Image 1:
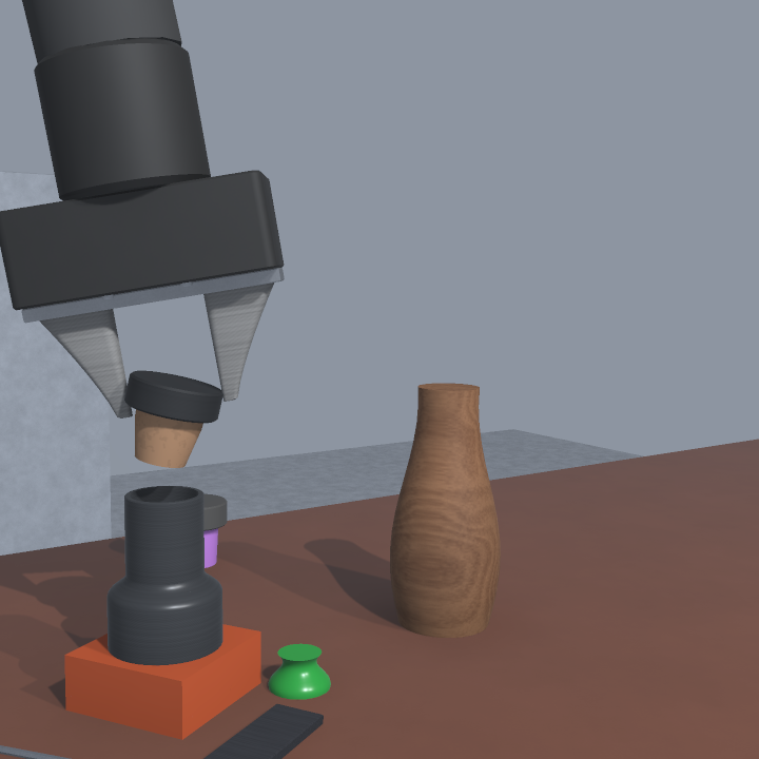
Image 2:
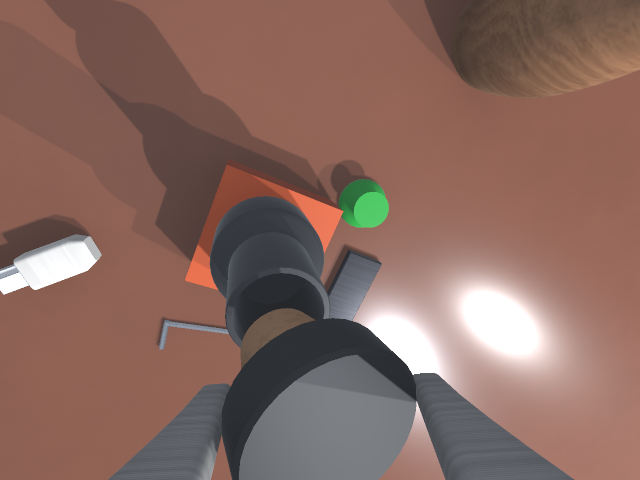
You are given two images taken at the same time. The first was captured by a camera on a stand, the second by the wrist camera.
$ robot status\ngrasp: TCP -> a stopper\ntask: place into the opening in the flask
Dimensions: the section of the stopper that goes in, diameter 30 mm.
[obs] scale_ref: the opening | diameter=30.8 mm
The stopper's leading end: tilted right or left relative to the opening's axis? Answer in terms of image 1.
left
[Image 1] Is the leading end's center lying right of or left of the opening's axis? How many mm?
1.7 mm left
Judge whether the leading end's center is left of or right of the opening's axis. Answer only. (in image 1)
left
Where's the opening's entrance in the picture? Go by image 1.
[164, 494]
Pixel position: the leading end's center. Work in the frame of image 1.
[160, 460]
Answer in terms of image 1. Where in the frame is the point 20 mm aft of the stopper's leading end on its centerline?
[169, 417]
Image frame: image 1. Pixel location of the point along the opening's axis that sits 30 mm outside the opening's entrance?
[163, 428]
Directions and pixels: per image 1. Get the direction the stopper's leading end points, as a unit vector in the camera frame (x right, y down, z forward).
[-0.23, 0.97, 0.10]
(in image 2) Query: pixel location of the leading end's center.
[279, 343]
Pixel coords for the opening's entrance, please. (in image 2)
[279, 315]
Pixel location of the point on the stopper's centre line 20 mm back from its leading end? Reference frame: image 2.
[305, 388]
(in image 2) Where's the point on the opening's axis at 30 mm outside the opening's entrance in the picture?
[292, 376]
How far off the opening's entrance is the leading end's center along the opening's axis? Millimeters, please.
15.5 mm
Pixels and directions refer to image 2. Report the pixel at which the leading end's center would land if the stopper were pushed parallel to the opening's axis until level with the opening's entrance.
[274, 316]
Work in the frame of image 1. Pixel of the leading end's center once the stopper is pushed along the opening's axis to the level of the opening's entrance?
[160, 494]
